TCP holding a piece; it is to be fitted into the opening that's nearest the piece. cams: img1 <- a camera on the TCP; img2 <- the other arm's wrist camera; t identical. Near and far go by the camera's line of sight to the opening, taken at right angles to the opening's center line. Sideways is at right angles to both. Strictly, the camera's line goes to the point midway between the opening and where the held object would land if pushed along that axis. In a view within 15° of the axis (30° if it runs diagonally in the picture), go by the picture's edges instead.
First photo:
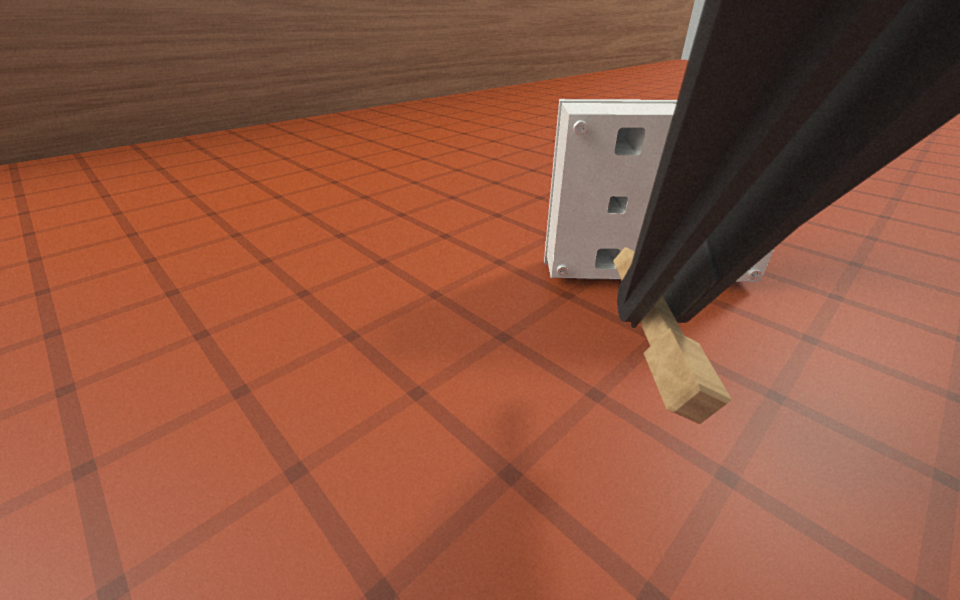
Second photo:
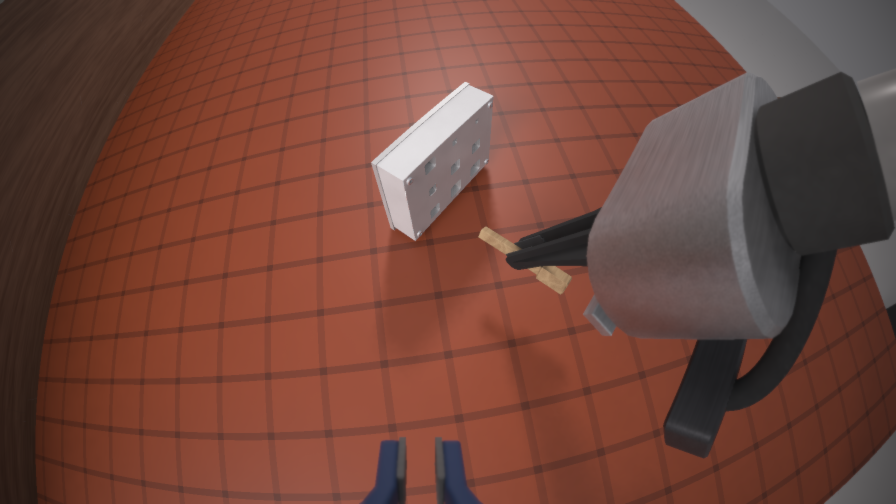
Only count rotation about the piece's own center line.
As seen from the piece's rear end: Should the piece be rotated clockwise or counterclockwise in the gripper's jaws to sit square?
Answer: Counterclockwise
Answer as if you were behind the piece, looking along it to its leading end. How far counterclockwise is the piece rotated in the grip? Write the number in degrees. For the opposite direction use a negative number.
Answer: -29
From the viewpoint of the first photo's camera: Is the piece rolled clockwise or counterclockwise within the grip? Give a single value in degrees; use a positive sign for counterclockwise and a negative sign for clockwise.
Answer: -29
